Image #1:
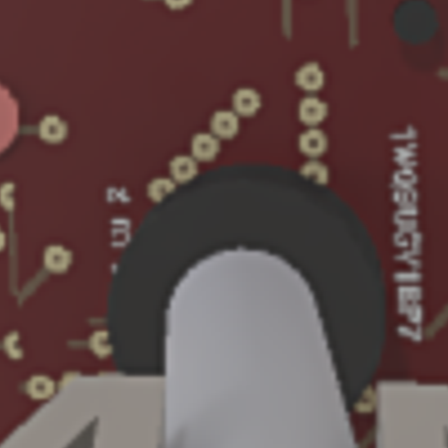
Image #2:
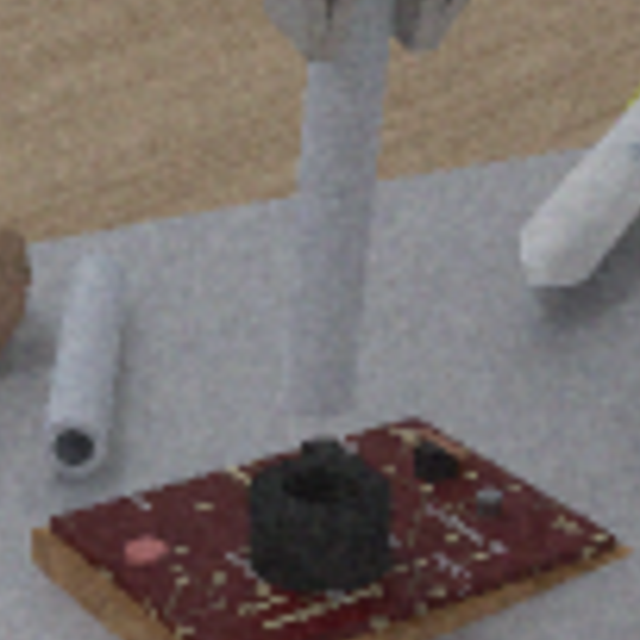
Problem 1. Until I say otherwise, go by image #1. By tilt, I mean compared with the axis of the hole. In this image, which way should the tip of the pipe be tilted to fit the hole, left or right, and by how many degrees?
Right, 4 degrees
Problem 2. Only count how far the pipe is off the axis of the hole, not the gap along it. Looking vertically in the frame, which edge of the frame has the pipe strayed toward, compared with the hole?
The top edge
